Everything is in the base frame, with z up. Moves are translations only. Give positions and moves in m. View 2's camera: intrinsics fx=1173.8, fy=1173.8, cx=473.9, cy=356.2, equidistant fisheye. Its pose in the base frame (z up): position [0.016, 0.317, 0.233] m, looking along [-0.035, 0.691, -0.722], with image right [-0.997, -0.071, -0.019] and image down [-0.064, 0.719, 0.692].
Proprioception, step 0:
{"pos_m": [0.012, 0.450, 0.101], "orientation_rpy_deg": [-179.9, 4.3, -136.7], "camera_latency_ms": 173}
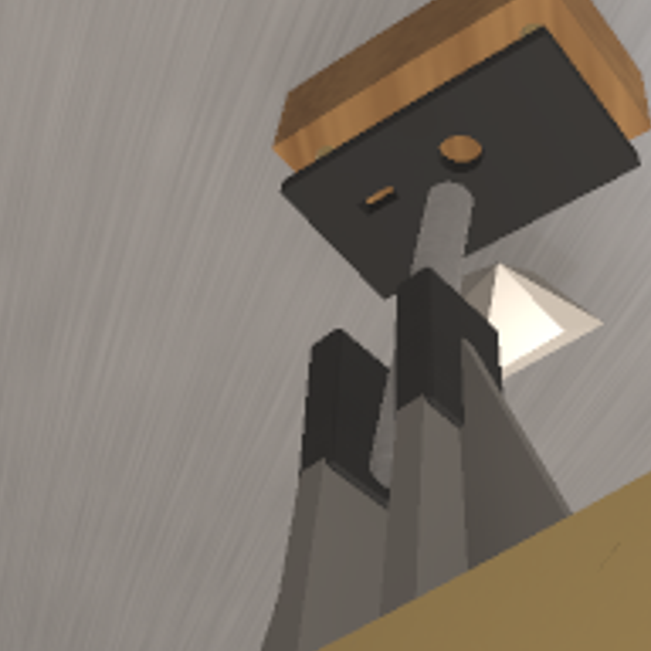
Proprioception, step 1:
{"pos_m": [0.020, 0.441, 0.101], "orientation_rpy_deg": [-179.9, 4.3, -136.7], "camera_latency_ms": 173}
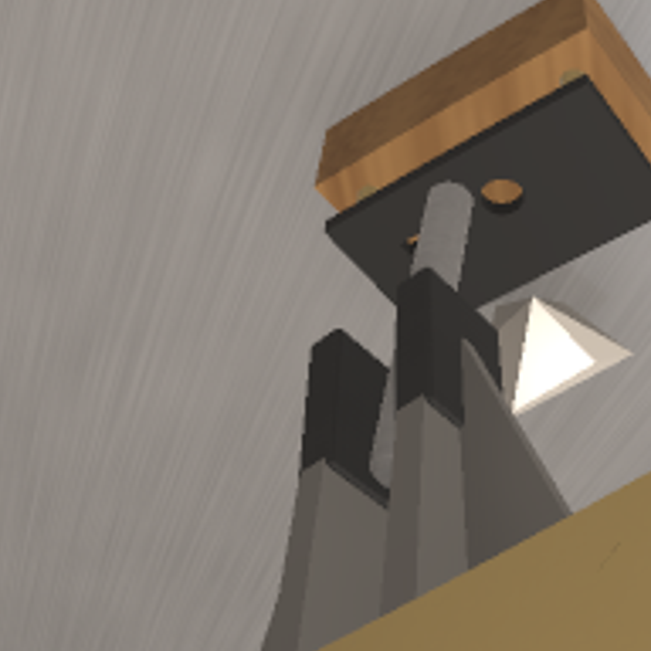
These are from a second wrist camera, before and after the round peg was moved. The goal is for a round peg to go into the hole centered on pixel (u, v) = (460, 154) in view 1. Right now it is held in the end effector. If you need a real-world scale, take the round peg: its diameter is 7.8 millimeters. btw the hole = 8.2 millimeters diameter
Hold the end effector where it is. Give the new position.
[0.020, 0.441, 0.101]
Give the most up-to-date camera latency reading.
173 ms
